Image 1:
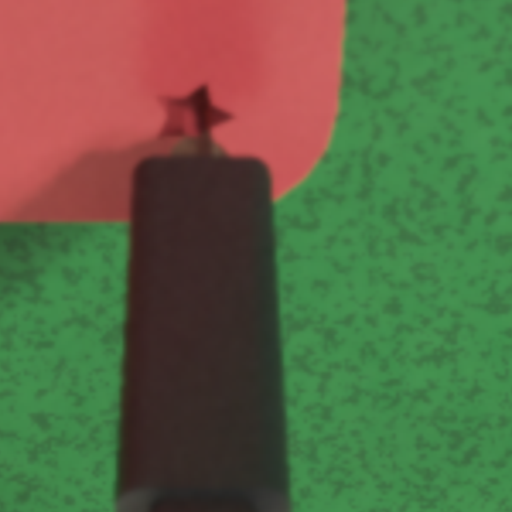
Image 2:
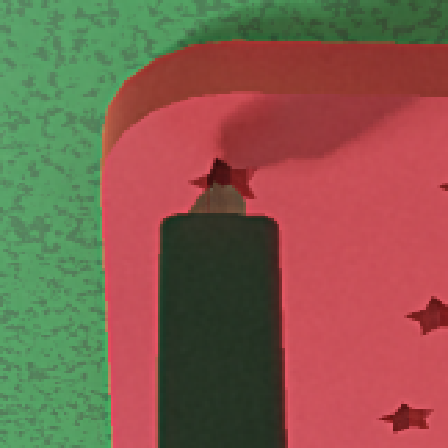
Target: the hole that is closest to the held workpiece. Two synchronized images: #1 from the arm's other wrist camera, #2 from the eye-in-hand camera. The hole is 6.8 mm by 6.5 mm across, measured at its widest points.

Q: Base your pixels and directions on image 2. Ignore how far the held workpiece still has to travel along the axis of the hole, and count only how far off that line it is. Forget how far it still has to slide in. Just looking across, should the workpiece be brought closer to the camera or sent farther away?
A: farther away
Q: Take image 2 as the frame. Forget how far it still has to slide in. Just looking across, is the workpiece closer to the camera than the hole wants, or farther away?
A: closer
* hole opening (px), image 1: [192, 116]
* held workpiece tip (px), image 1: [201, 144]
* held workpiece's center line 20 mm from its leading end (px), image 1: [202, 326]
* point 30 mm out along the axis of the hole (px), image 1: [189, 400]
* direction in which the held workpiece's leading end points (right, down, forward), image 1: [0.00, -0.65, 0.76]
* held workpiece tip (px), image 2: [218, 192]
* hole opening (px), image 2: [226, 182]
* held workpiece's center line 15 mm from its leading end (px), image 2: [220, 329]
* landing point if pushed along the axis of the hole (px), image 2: [218, 174]
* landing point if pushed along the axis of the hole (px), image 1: [201, 128]
